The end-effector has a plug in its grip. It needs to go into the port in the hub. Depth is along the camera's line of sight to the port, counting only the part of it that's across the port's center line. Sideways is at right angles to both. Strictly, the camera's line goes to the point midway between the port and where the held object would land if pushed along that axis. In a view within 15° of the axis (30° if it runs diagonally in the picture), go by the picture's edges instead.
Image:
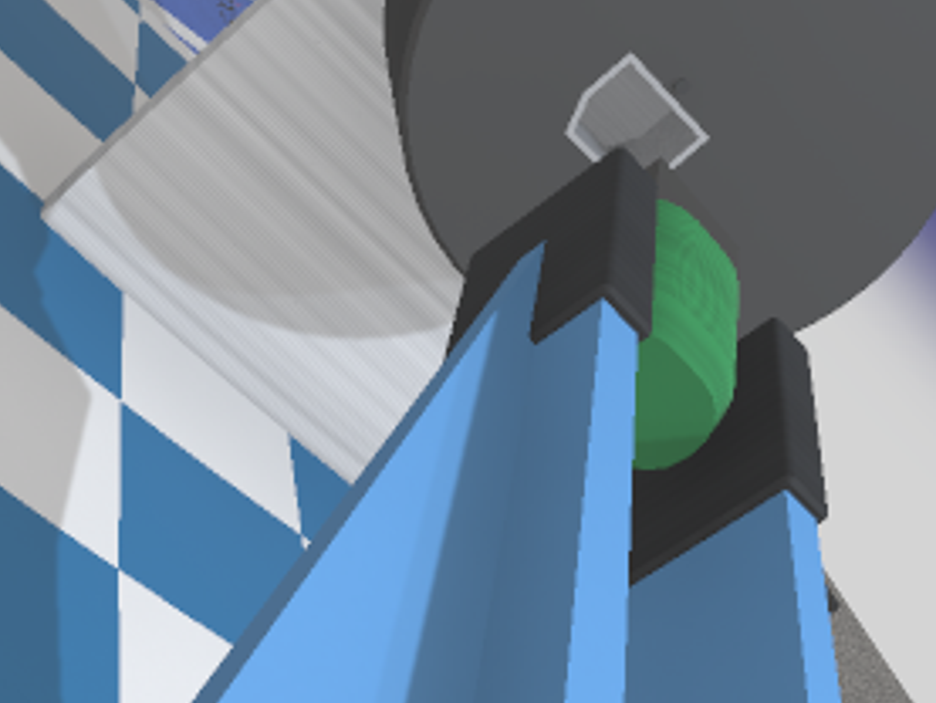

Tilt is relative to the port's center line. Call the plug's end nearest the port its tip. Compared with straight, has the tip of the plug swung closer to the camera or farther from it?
farther

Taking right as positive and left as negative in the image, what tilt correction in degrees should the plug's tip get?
-14°

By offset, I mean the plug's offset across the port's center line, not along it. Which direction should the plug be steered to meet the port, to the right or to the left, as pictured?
It should be steered to the right.
